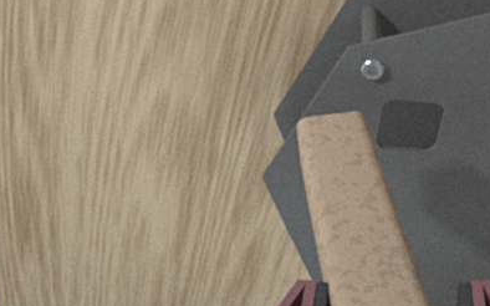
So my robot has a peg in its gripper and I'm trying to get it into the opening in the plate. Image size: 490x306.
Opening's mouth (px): [410, 127]
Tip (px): [332, 141]
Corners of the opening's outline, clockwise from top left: [383, 98], [446, 104], [434, 153], [374, 148]
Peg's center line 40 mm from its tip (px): [368, 275]
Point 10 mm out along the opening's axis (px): [413, 150]
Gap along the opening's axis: 20 mm
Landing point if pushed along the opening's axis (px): [334, 93]
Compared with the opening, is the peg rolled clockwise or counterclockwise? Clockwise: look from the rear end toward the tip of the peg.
Counterclockwise
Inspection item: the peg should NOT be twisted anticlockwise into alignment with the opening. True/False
True
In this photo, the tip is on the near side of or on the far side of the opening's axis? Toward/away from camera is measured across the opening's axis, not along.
Near side
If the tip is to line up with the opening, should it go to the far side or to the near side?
Far side
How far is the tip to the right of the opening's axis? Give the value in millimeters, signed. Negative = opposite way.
-19
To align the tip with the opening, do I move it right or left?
Right
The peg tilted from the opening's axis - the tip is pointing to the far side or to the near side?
Near side
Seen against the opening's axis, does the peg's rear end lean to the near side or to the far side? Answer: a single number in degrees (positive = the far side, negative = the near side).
+2
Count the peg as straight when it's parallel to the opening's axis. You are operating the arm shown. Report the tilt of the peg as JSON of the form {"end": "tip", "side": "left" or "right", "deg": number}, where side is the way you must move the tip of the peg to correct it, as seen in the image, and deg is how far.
{"end": "tip", "side": "right", "deg": 10}
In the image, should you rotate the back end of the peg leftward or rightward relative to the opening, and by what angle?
Leftward, 10°
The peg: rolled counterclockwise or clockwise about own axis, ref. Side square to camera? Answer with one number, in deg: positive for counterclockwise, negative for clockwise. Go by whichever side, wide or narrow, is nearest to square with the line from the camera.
-8
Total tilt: 10°
